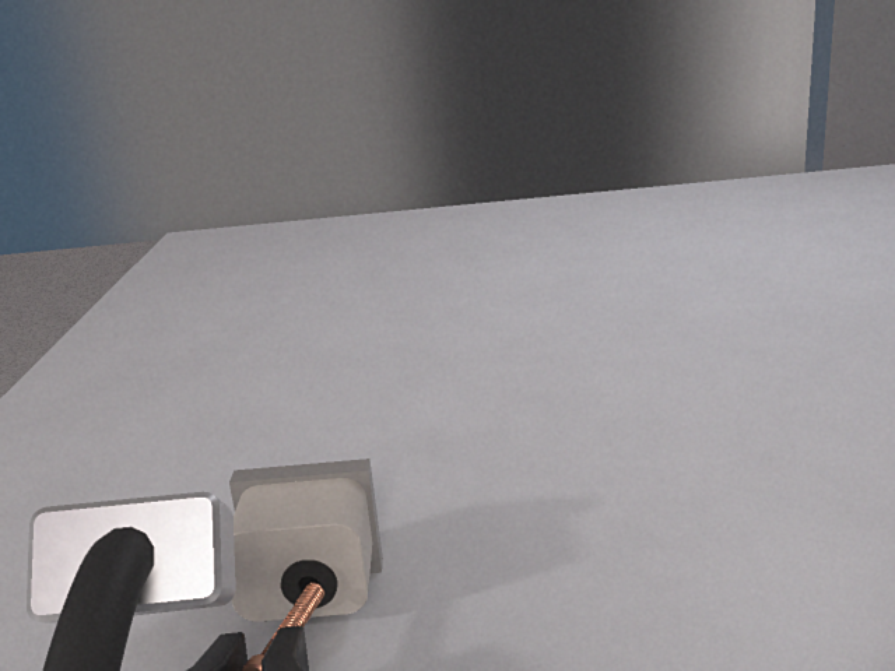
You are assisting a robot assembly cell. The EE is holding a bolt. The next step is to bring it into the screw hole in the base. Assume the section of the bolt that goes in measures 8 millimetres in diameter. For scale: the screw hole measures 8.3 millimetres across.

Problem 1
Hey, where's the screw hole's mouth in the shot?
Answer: (308, 585)

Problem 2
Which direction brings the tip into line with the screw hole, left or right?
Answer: Left

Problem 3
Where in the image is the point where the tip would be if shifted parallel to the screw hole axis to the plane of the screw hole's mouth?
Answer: (316, 585)

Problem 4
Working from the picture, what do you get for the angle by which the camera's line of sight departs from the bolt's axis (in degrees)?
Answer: 43°

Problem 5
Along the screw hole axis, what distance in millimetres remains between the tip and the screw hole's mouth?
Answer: 4 mm

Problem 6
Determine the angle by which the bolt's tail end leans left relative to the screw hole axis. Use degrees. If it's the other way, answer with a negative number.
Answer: +16

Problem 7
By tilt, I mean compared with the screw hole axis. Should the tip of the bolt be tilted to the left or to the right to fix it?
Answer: The tip should be tilted to the left.

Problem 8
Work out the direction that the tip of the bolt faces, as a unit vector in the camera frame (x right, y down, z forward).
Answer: [0.26, -0.34, 0.90]

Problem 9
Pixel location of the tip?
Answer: (315, 591)

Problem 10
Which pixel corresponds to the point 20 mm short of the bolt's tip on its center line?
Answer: (294, 622)

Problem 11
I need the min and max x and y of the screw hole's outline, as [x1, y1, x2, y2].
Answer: [298, 577, 319, 594]

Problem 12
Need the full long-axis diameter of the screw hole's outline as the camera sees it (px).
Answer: 20 px

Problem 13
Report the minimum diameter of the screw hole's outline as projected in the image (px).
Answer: 17 px
